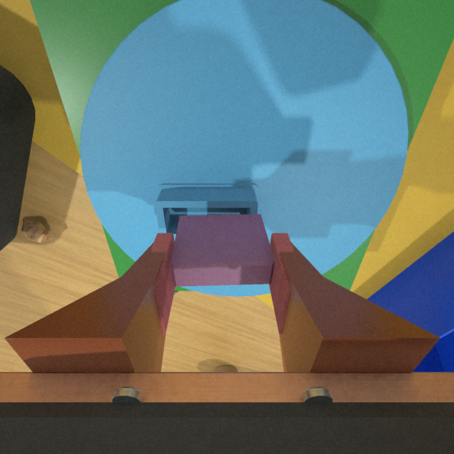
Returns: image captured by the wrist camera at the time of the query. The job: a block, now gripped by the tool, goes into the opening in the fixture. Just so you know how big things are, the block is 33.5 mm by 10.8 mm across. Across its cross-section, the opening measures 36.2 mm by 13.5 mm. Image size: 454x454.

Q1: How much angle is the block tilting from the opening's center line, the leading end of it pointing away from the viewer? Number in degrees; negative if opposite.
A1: -1
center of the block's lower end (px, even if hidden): (220, 224)
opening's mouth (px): (207, 221)
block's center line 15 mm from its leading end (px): (221, 247)
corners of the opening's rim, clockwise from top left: (162, 207), (250, 207), (248, 233), (166, 233)
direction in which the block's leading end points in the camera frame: [-0.04, -0.57, 0.82]
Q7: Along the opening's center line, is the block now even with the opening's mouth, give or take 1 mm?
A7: yes
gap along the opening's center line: 1 mm
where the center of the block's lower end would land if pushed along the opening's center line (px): (220, 223)
